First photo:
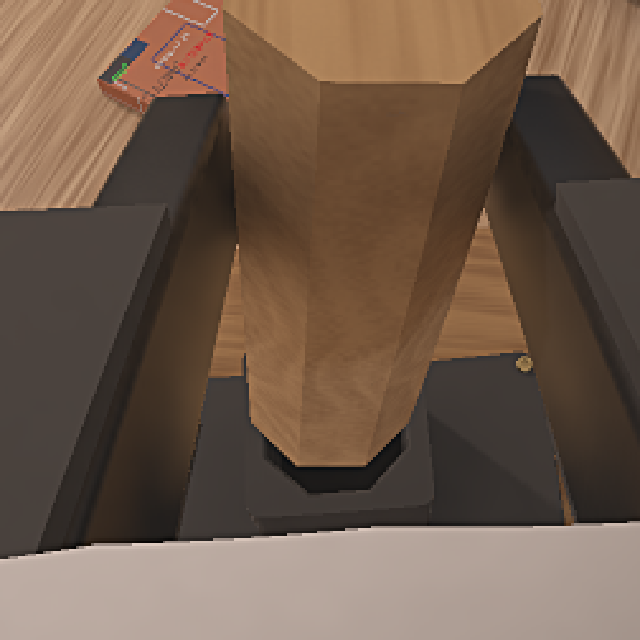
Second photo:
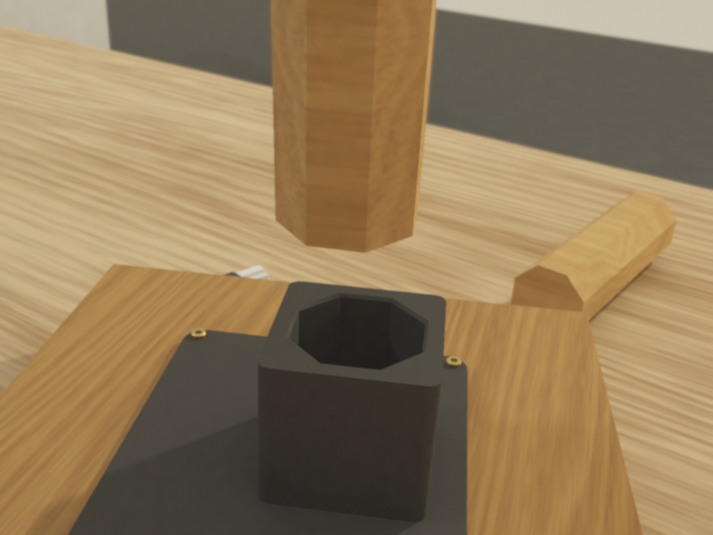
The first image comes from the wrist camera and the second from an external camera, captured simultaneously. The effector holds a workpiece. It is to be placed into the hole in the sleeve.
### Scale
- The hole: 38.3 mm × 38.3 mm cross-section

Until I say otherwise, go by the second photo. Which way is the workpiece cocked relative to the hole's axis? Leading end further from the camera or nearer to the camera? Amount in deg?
6° further
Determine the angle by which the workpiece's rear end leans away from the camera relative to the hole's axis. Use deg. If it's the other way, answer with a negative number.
-6
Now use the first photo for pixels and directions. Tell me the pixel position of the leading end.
[329, 392]
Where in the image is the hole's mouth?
[335, 424]
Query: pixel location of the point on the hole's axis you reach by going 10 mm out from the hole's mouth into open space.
[333, 412]
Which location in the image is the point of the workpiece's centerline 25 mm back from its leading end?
[335, 349]
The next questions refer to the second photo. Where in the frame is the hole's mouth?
[358, 328]
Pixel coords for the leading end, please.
[348, 214]
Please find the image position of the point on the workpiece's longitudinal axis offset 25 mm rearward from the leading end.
[351, 129]
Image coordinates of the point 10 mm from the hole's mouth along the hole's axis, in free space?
[360, 298]
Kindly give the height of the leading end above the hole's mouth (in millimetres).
36
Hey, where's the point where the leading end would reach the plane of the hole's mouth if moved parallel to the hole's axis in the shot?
[342, 327]
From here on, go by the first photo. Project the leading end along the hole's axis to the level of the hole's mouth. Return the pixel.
[337, 440]
